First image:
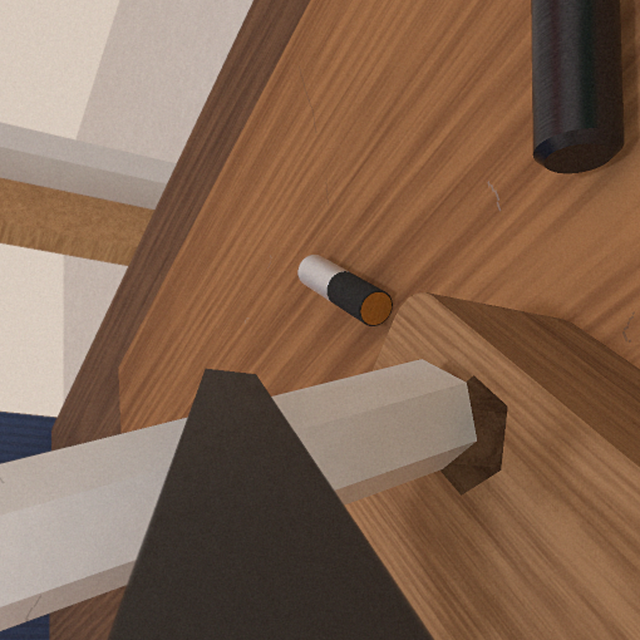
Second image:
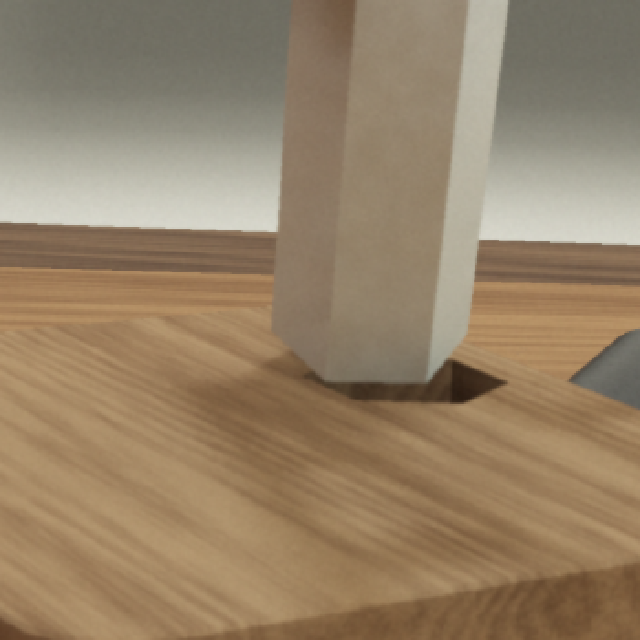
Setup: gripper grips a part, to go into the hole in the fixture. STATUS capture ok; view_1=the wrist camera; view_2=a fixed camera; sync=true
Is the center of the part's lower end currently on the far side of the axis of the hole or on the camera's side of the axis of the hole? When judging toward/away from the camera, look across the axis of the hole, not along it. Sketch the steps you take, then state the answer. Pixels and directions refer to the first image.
The first image: leading end at [432, 414], hole at [467, 435]
The second image: leading end at [369, 332], hole at [405, 379]
Let g be the gap along the axis, d the offset away from the first image's camera, and s the offset downward in the first image
s ≈ -2.9 mm
In the first image it looks 6.3 mm out along the axis: 0.78 g + 0.63 d + 0.01 s = 6.3
In the second image it looks -3.8 mm across the axis (right is positive): -0.87 d - 0.49 s = -3.8
Solving: g = 3.3 mm, d = 6.0 mm
Answer: Far side
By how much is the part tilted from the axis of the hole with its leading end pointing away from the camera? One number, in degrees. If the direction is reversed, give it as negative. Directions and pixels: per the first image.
13
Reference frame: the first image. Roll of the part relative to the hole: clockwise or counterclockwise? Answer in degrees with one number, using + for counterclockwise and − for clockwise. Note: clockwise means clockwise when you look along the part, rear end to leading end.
4
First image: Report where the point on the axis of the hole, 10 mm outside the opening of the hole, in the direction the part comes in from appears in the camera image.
[419, 429]
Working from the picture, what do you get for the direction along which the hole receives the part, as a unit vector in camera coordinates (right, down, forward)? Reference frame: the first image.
[0.92, 0.10, 0.37]
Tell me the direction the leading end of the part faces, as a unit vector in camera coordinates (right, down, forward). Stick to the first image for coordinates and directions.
[0.82, -0.21, 0.54]
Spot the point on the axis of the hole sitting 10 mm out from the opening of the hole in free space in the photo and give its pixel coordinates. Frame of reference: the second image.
[409, 279]
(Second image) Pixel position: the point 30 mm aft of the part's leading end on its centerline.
[394, 66]
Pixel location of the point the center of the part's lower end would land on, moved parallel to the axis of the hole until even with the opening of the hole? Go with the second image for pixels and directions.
[368, 364]
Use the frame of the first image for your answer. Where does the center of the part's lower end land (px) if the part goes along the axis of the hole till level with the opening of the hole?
[447, 416]
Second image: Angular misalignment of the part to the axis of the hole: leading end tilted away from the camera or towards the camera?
Away
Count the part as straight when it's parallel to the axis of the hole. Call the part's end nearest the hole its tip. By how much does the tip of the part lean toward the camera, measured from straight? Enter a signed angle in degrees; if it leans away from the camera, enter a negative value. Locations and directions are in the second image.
-21°
